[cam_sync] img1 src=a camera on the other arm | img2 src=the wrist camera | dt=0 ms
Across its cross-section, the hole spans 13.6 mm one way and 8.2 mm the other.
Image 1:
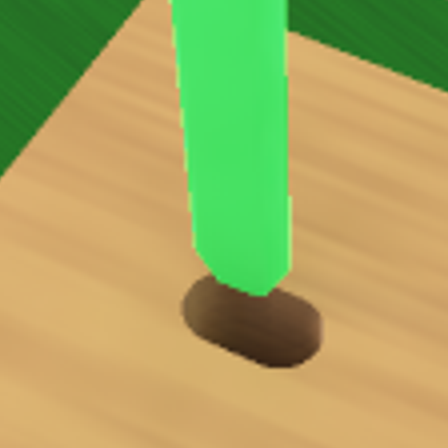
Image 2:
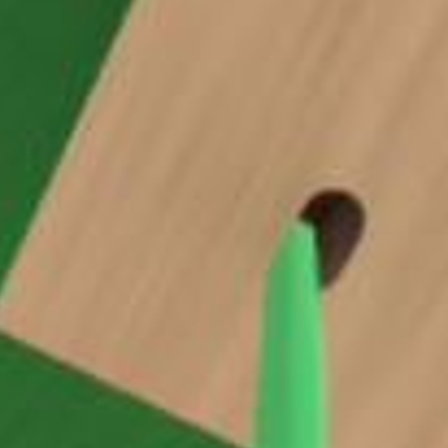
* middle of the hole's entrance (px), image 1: x=253, y=319
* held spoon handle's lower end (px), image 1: x=243, y=280
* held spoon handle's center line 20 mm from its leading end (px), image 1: x=235, y=138
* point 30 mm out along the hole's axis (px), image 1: x=242, y=96
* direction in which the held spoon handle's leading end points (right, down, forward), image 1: [-0.02, 0.53, 0.85]
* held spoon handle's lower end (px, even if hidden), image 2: x=288, y=248
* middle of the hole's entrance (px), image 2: x=322, y=240
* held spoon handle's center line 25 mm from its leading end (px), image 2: x=287, y=303
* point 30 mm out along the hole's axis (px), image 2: x=328, y=306
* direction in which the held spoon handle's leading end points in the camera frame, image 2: [0.02, -0.35, 0.94]
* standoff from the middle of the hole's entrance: 0.2 mm
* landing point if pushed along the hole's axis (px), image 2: x=288, y=248
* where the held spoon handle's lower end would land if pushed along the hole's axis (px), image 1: x=243, y=281
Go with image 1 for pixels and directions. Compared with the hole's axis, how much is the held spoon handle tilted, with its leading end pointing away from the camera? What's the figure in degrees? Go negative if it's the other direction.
0
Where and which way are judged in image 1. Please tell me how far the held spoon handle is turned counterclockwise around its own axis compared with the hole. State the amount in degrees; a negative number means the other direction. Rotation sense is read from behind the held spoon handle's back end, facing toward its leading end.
3
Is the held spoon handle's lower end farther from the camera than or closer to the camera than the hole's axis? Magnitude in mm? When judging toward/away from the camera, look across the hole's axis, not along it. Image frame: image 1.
4.3 mm farther
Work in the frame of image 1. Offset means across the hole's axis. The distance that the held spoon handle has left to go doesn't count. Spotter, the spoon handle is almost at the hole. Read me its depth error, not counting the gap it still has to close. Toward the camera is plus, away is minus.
-4.3 mm
